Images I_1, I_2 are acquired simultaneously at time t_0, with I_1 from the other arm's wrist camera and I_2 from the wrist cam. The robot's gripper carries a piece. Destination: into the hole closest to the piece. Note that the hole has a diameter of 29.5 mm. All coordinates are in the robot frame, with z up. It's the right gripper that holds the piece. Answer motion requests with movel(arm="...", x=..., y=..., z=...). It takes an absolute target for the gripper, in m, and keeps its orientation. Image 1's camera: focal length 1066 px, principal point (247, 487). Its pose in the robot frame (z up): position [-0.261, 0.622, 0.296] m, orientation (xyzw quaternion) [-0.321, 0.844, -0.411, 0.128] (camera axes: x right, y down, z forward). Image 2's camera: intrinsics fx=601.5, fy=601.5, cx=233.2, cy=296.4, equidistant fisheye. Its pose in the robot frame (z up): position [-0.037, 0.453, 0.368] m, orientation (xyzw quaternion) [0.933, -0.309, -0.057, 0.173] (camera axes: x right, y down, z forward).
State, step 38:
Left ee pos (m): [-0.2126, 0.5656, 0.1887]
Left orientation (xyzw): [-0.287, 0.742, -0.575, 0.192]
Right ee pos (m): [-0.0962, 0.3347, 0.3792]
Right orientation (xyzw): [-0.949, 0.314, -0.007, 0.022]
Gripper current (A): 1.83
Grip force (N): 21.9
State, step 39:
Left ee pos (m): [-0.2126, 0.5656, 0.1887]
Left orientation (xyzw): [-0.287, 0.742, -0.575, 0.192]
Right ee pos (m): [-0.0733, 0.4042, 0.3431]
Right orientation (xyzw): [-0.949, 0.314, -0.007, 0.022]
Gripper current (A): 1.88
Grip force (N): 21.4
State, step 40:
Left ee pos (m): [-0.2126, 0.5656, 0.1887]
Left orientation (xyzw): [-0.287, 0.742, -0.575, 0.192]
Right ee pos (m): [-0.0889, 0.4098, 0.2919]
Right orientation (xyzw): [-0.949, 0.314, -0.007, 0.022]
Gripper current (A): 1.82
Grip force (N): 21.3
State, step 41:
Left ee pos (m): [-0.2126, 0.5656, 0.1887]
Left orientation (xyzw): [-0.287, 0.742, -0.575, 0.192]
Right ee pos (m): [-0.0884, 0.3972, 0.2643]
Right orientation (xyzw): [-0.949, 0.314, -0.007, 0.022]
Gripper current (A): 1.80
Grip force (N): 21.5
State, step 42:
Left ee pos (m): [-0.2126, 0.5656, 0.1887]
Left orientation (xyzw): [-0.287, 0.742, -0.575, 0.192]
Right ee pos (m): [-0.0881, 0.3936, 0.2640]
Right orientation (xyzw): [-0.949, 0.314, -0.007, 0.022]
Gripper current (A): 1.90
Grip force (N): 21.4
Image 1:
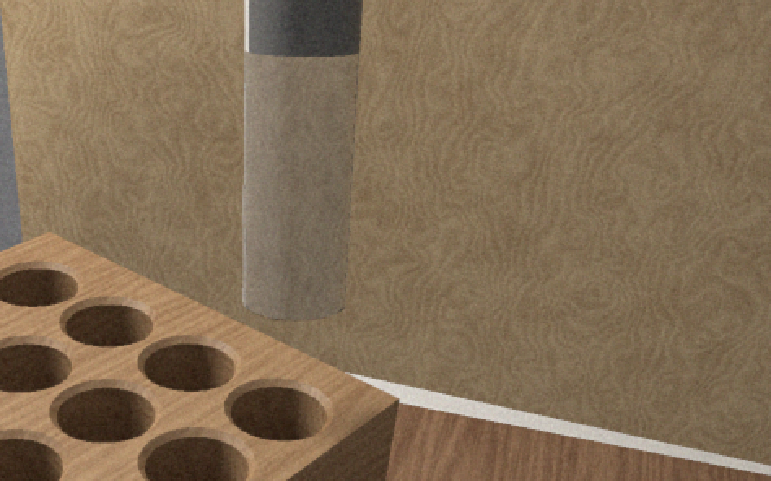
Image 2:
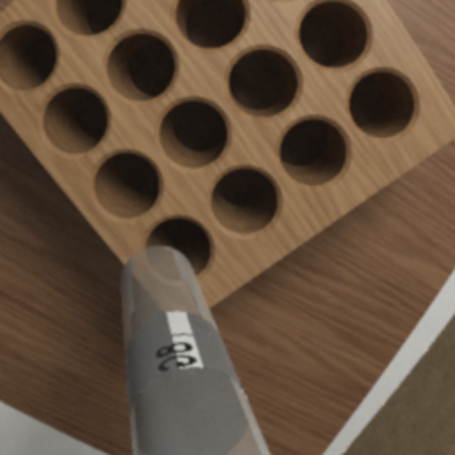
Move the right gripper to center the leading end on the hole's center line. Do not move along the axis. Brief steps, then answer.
Now at [-0.0881, 0.3936, 0.2640]
Move by [0.0041, -0.0023, 0.0000]
x: -0.0881 + 0.0041 = -0.0840
y: 0.3936 - 0.0023 = 0.3913
z: 0.2640 + 0.0000 = 0.2640
So: movel(arm="right", x=-0.0840, y=0.3913, z=0.2640)
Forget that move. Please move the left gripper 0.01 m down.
movel(arm="left", x=-0.2126, y=0.5656, z=0.1787)
